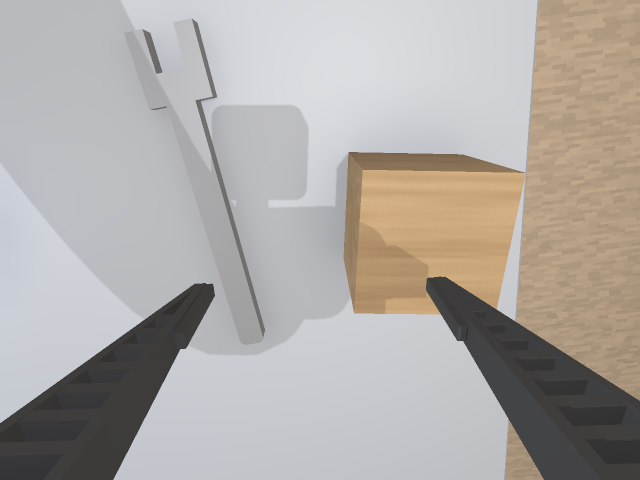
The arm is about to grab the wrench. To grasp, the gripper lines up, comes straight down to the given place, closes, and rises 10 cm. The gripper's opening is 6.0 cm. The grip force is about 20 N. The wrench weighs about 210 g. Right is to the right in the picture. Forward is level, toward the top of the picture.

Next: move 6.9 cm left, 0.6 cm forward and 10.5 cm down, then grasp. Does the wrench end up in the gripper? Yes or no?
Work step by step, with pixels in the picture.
Open fingertips: [138, 190] and [246, 187]
Their height above the table: 0.3 cm
Way in: clear.
The fingers overlap it by 0.6 cm from their tips.
Width at the pads: 1.5 cm
Once gripped, the pads press on it about 10° from head-on.
Weight: about 210 g
Center of mass: [210, 192], 0.2 cm horizontally from the middle of where it's gripped
The pads can hold that.
Answer: Yes

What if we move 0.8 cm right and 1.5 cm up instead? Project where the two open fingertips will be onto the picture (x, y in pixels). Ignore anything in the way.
[233, 317] and [477, 310]

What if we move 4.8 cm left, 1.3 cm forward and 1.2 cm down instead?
[61, 233] and [260, 228]

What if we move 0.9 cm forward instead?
[211, 260] and [429, 254]

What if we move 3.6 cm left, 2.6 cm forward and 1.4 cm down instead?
[97, 190] and [300, 184]

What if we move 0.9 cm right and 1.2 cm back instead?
[250, 326] and [453, 320]

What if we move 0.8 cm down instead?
[221, 277] and [418, 271]

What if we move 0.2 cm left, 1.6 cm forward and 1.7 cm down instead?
[217, 218] and [409, 213]
